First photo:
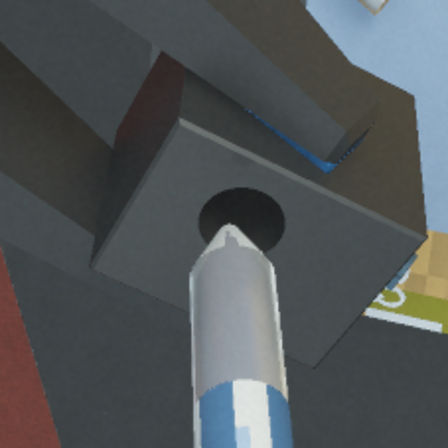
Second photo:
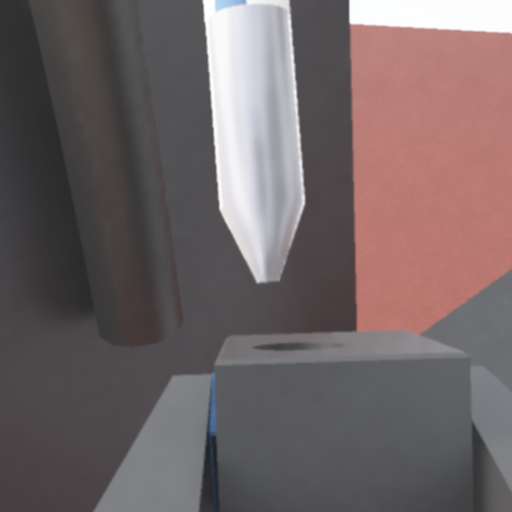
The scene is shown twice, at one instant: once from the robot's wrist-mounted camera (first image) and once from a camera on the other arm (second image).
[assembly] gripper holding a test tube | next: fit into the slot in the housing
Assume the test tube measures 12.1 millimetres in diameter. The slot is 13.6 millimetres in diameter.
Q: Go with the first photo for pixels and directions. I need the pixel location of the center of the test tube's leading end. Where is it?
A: [229, 232]
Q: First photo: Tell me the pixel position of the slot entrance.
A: [241, 223]
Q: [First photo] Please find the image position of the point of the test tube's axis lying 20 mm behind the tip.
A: [235, 321]
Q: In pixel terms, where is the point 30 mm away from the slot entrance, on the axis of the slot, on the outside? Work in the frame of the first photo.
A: [231, 353]
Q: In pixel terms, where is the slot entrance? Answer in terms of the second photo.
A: [298, 346]
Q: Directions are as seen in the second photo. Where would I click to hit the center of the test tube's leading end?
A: [268, 281]
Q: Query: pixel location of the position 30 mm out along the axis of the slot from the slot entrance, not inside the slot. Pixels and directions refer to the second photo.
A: [291, 141]
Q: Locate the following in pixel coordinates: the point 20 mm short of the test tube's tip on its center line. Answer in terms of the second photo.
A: [257, 143]
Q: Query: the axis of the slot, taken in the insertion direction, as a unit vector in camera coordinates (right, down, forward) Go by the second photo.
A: [0.04, 1.00, 0.05]
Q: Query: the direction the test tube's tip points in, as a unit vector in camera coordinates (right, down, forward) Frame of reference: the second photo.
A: [0.07, 1.00, -0.03]
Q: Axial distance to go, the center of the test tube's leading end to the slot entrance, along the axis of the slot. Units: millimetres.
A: 9.7 mm
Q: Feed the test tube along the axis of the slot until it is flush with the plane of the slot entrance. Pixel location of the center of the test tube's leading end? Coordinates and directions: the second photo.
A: [270, 349]
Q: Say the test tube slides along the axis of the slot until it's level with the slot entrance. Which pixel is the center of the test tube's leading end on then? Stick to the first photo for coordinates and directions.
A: [232, 194]
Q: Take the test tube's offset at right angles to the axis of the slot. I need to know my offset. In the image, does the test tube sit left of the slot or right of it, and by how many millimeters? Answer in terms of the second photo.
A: Left of it, 4.0 mm
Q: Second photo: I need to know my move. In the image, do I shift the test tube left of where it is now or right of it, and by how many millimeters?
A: Right of it, 4.0 mm
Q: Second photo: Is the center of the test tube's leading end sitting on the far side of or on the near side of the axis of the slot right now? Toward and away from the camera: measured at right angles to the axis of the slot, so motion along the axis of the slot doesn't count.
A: Near side
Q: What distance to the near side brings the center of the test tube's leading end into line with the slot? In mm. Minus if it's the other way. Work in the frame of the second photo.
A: -4.1
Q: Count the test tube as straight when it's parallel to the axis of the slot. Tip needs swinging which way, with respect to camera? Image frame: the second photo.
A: Away from the camera.
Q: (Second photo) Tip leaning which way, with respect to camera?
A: Toward the camera.
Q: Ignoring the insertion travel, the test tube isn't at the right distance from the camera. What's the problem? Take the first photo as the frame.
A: It's too close to the camera.
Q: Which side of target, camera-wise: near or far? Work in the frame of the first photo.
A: Near.
